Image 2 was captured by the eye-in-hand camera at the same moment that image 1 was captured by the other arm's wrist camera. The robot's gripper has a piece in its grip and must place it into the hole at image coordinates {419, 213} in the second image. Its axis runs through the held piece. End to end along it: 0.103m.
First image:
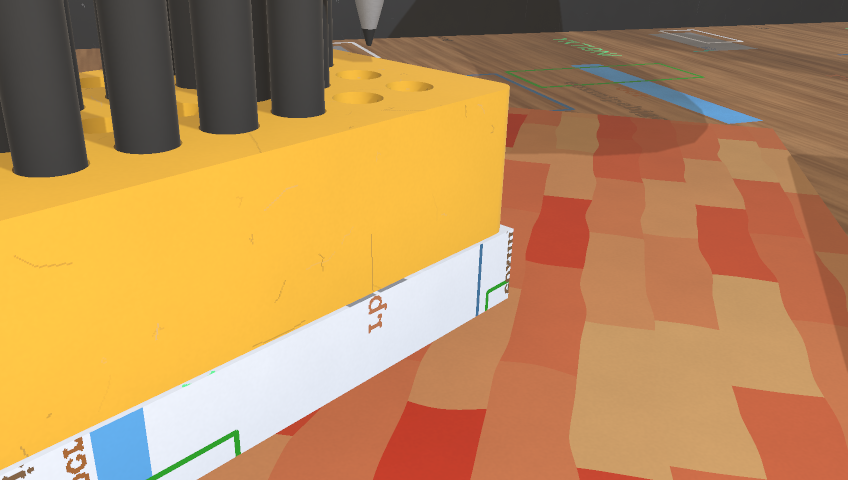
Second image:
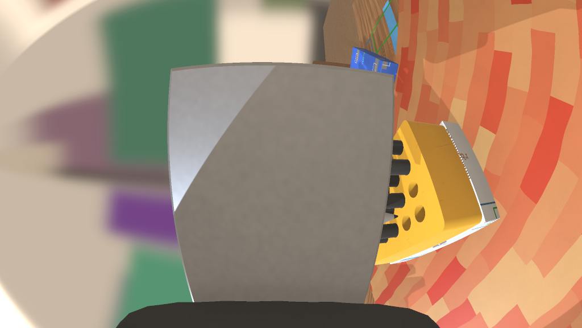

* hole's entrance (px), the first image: [409, 86]
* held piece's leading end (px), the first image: [368, 45]
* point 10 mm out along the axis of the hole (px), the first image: [410, 43]
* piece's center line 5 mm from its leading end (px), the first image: [369, 22]
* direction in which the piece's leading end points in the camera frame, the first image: [-0.04, 0.91, 0.41]
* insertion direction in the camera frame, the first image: [-0.03, 0.91, 0.40]
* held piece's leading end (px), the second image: [397, 216]
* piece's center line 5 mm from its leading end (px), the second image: [391, 216]
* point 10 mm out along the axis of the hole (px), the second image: [407, 214]
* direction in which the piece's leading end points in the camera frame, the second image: [1.00, 0.01, 0.06]
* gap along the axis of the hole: 0.0103 m
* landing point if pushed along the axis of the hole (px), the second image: [410, 215]
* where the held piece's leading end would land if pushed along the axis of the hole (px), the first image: [368, 90]
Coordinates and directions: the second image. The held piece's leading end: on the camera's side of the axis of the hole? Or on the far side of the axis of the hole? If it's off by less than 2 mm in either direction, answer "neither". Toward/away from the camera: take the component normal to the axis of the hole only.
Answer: far side
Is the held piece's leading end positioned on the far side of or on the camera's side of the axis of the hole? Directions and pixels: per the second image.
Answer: far side
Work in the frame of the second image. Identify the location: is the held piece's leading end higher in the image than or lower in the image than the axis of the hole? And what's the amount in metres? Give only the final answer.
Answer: lower, 0.0005 m
